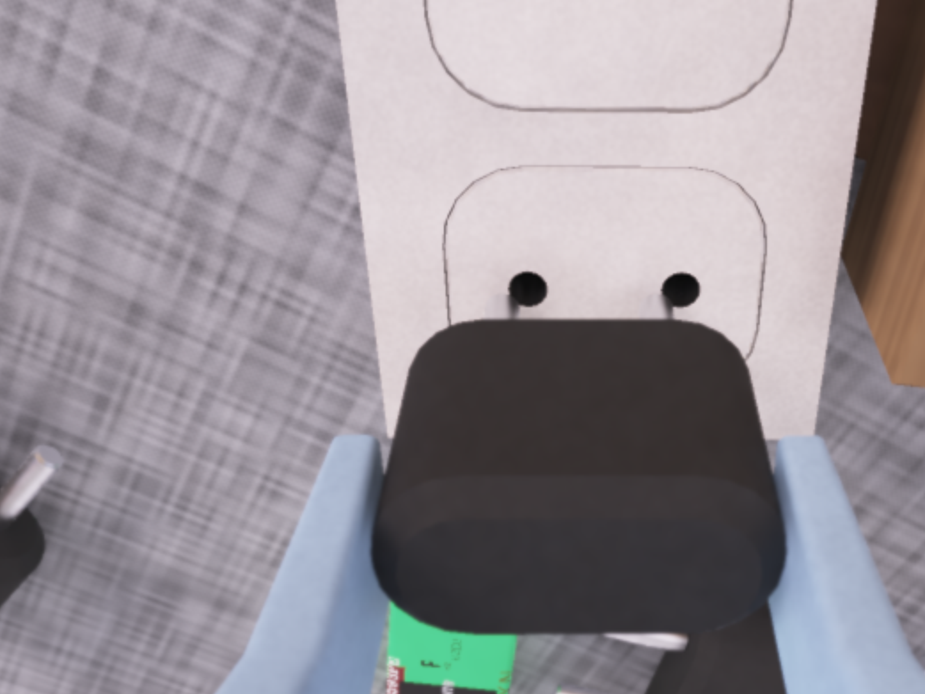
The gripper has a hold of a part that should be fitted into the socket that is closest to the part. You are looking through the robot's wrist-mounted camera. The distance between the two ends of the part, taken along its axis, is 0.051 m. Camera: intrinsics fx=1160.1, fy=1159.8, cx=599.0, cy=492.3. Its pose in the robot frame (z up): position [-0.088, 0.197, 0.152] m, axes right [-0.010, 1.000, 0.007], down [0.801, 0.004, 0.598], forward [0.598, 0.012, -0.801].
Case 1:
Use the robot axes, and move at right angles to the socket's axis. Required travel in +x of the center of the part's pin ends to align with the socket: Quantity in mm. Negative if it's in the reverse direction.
-1.7

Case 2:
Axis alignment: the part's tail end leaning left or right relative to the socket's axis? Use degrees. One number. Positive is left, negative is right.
0

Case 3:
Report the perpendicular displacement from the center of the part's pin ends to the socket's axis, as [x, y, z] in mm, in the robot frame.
[-1.7, 3.1, 0.0]

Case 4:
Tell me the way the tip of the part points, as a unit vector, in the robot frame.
[0.00, -0.01, -1.00]

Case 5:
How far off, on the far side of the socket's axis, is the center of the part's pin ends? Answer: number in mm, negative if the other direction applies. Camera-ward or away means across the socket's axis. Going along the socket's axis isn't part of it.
1.7

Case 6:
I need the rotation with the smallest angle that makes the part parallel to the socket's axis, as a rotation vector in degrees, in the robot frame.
[0, 0, 0]
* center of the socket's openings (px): (604, 289)
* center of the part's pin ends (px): (579, 307)
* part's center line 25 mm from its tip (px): (579, 418)
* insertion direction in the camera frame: [-0.01, -0.60, 0.80]
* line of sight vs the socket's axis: 27°
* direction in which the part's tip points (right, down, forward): [-0.01, -0.60, 0.80]
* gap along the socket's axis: 1.5 mm
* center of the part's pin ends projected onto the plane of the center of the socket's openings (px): (579, 302)
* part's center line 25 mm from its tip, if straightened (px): (577, 417)
